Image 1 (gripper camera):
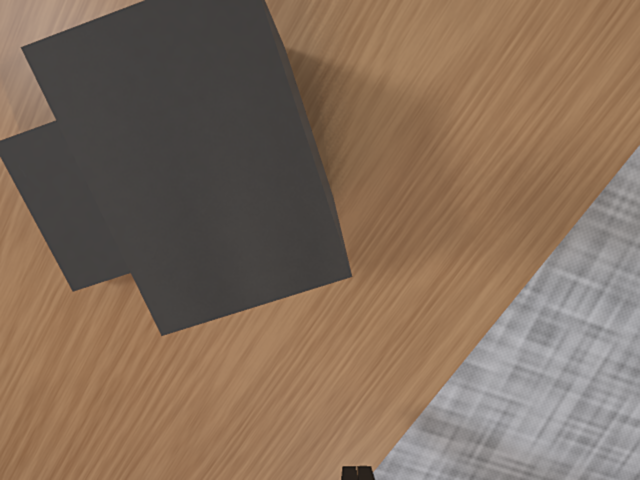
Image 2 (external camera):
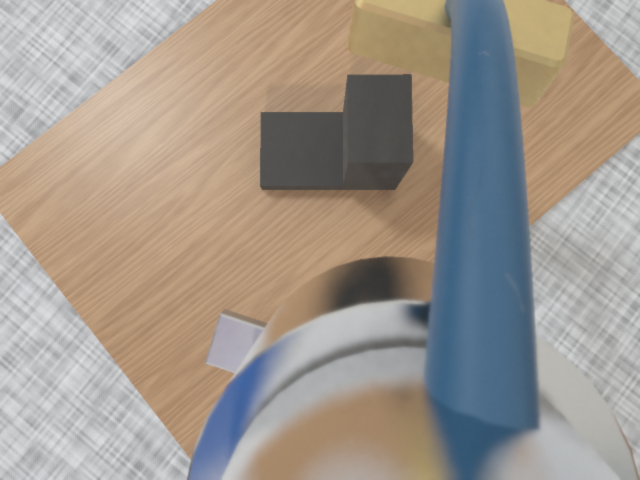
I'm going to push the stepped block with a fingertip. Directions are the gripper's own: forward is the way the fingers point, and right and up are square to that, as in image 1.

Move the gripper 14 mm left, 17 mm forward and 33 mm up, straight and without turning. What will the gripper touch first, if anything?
Nothing

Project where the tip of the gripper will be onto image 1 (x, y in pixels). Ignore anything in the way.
(297, 322)

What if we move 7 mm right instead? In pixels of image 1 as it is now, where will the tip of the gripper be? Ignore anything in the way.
(382, 471)

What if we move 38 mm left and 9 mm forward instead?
(209, 439)
